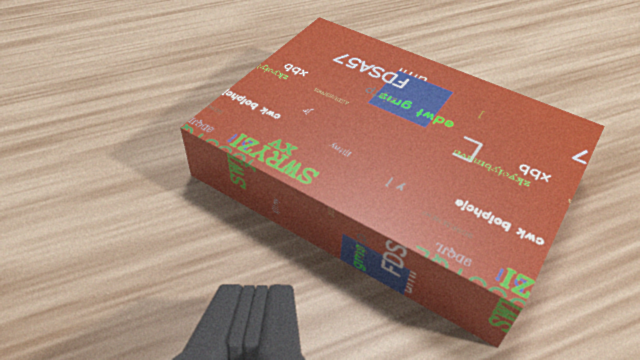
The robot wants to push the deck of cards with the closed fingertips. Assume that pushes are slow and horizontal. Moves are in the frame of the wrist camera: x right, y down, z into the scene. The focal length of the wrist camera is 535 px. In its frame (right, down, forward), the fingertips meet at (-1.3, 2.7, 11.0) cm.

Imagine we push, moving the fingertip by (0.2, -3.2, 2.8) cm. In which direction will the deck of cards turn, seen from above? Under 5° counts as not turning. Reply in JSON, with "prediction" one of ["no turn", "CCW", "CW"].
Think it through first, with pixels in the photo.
The push goes from (256, 310) to (278, 161).
In the photo, it goes mostly up.
The center of mass is at (391, 151). Projected to the push's height, it's at (392, 147).
The push's line passes left of the center of mass.
Pushing up, left of the center of mass, turns it clockwise.
Answer: {"prediction": "CW"}
